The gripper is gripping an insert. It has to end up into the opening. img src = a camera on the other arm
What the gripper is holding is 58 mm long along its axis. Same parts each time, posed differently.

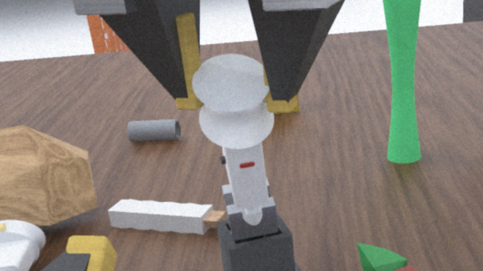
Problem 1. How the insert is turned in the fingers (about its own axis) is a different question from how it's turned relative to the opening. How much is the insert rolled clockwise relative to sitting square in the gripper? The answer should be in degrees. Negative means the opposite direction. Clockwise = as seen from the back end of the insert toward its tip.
-31

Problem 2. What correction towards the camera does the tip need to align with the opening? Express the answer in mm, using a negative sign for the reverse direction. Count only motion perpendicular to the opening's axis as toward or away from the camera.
-4.2
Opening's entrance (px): [253, 228]
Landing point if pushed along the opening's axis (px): [253, 233]
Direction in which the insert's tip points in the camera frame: [0.06, 0.77, 0.64]

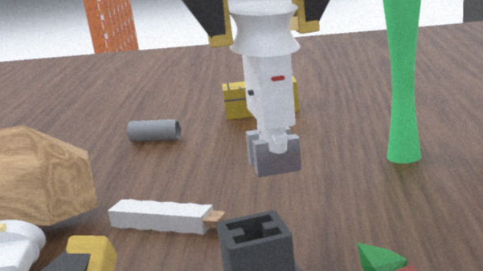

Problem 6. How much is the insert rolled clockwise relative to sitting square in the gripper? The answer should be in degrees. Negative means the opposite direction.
0

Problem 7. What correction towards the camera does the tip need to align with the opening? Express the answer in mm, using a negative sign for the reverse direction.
11.8
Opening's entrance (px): [253, 228]
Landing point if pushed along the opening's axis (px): [279, 211]
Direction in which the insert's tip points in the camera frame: [0.06, 0.91, 0.41]

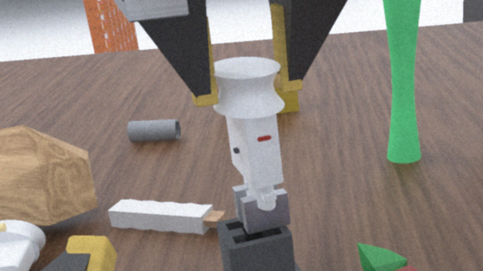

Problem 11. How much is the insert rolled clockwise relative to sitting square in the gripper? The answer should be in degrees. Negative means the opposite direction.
0

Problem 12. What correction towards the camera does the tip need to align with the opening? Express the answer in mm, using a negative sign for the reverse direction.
2.5
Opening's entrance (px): [253, 228]
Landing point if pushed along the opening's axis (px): [263, 224]
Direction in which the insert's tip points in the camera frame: [0.09, 0.91, 0.41]

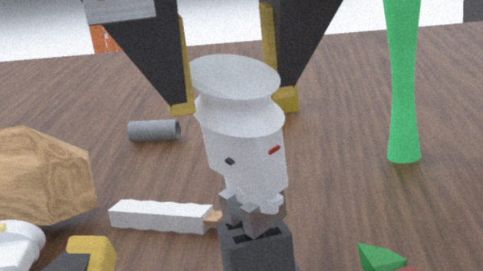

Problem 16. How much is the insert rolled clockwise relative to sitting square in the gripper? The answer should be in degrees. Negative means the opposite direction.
-27

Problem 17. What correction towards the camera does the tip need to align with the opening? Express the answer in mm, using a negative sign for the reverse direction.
-4.4
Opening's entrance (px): [253, 228]
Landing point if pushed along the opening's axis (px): [257, 233]
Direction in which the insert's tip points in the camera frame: [0.08, 0.77, 0.63]

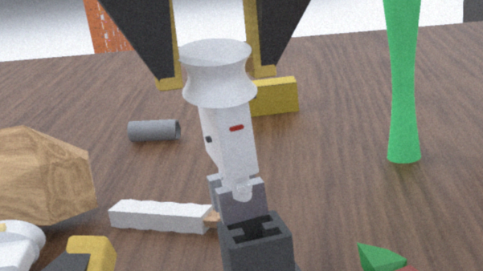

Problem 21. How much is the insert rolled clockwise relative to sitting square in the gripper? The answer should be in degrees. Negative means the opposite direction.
0

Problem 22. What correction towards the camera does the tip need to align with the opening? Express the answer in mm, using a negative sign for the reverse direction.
-4.2
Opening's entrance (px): [253, 228]
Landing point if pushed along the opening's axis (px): [243, 235]
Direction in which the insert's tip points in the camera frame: [0.10, 0.88, 0.47]

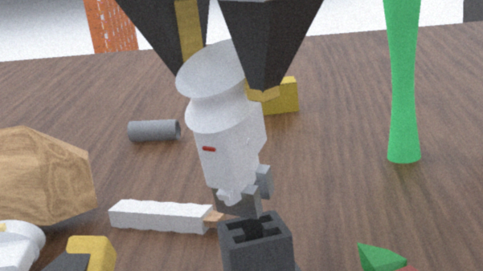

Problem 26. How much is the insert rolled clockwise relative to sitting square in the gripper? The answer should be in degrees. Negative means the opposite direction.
-17

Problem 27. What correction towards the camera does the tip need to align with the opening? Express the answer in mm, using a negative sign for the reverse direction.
5.6
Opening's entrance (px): [253, 228]
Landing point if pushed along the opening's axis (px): [249, 222]
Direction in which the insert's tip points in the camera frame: [0.09, 0.74, 0.67]

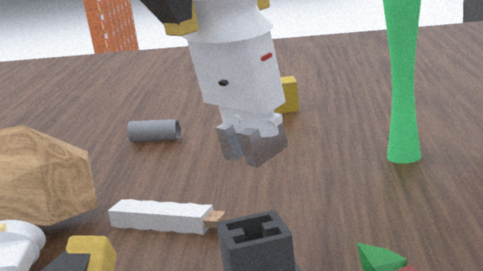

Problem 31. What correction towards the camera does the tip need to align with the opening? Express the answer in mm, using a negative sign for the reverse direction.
0.0
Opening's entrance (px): [253, 228]
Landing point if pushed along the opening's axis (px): [265, 227]
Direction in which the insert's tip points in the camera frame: [0.18, 0.84, 0.52]

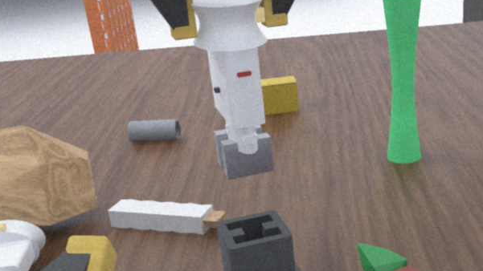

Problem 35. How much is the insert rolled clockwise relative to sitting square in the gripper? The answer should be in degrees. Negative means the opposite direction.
0

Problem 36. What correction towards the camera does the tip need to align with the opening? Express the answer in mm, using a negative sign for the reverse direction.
0.0
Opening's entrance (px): [253, 228]
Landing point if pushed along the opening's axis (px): [253, 228]
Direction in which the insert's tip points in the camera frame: [0.08, 0.90, 0.42]
